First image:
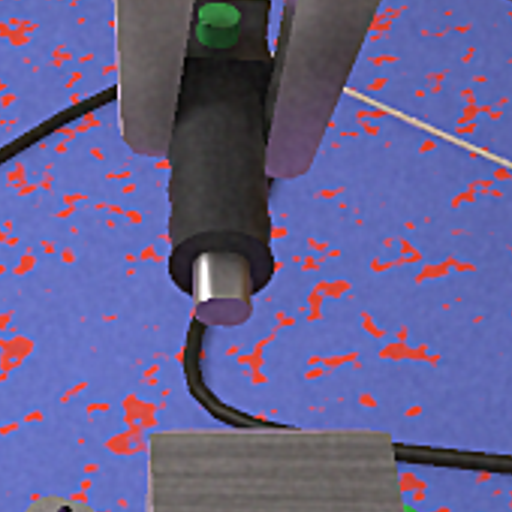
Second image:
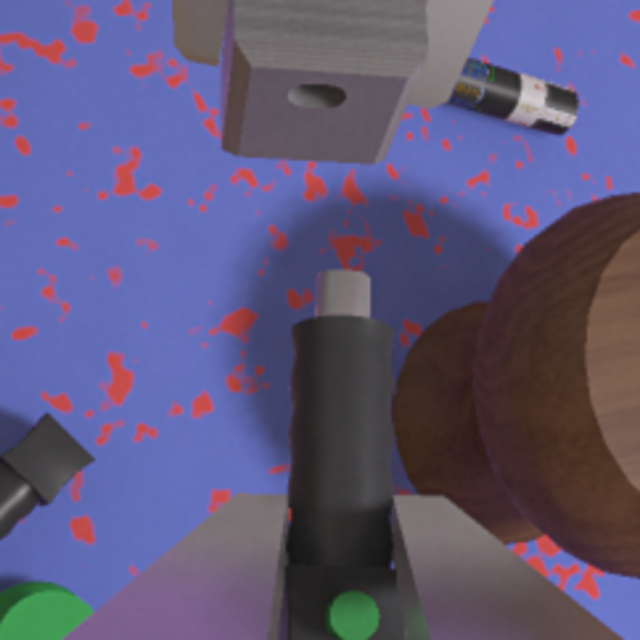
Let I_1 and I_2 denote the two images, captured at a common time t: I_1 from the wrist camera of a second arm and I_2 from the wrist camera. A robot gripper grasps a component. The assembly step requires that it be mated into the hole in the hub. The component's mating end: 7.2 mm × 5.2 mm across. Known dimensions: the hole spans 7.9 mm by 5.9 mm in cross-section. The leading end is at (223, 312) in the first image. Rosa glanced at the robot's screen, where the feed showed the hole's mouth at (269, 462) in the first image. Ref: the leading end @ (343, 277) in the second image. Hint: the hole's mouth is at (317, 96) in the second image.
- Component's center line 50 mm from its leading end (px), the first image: (213, 58)
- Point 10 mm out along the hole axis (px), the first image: (261, 391)
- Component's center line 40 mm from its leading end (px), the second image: (339, 581)
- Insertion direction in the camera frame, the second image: [-0.03, -0.97, 0.24]
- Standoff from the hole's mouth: 25 mm
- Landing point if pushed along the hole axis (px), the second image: (337, 108)
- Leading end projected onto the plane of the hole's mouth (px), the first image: (238, 476)
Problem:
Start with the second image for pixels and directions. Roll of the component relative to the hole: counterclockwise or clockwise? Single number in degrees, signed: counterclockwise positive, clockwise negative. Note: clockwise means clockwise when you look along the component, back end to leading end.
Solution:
0
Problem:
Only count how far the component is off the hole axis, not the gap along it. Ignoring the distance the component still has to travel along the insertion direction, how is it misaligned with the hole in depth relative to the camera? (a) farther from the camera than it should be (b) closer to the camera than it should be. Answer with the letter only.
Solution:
a
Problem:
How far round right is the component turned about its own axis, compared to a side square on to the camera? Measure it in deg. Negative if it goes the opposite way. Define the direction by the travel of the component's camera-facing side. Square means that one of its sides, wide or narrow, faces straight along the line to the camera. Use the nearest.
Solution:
10
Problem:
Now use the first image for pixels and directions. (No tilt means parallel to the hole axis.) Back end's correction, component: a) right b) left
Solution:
b
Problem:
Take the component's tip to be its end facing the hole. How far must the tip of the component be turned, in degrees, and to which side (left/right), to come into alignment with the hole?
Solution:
2 degrees, right
